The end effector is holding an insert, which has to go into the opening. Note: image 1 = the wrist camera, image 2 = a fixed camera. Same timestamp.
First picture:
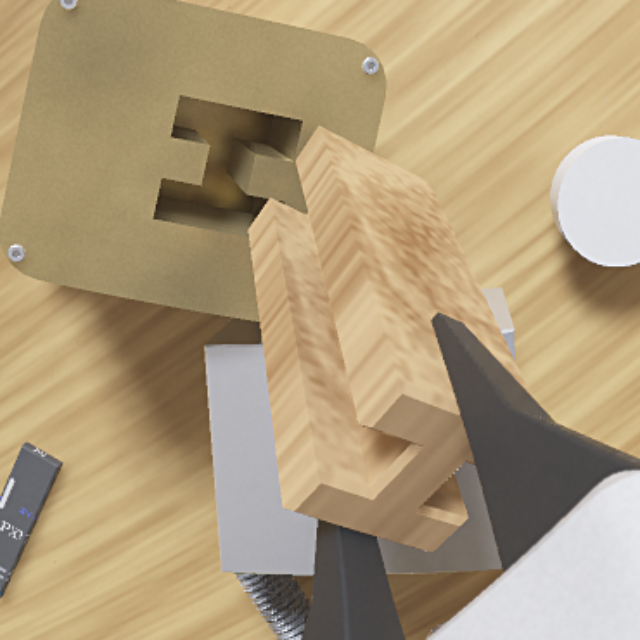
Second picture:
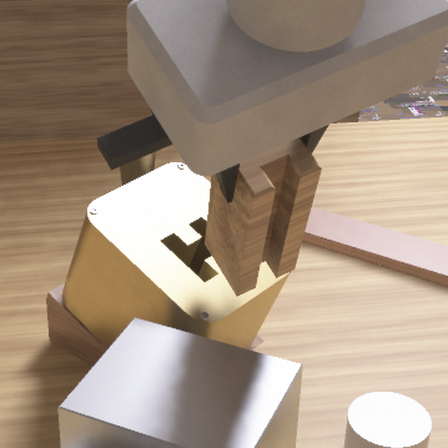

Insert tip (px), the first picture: [338, 203]
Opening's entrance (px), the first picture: [228, 170]
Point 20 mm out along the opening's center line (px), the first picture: [240, 182]
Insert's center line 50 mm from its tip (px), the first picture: [379, 342]
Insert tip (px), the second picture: [249, 258]
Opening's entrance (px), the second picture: [203, 248]
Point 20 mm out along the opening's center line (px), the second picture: [215, 219]
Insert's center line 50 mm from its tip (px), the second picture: [259, 200]
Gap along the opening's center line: 17 mm
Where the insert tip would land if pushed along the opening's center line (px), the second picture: [237, 281]
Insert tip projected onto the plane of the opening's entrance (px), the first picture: [321, 191]

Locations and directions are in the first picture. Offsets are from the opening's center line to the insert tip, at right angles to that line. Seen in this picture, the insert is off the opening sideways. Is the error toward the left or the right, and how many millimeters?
Toward the right, 23 mm

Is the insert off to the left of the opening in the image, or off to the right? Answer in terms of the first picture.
It's off to the right.

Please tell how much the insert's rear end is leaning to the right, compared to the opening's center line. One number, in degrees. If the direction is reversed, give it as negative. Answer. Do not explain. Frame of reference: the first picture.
-4

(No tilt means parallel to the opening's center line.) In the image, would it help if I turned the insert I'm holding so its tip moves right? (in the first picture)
No

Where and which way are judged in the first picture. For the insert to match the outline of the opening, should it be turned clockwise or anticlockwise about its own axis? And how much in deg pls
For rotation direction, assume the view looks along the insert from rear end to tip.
Anticlockwise, 16°

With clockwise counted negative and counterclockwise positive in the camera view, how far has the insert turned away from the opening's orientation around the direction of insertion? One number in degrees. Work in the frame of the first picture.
-16°

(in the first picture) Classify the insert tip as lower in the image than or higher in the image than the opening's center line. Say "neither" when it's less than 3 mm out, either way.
Lower

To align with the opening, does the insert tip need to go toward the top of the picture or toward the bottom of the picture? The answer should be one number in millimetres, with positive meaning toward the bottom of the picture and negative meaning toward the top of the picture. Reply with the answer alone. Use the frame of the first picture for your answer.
-6

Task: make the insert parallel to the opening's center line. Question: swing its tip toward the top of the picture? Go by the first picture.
No
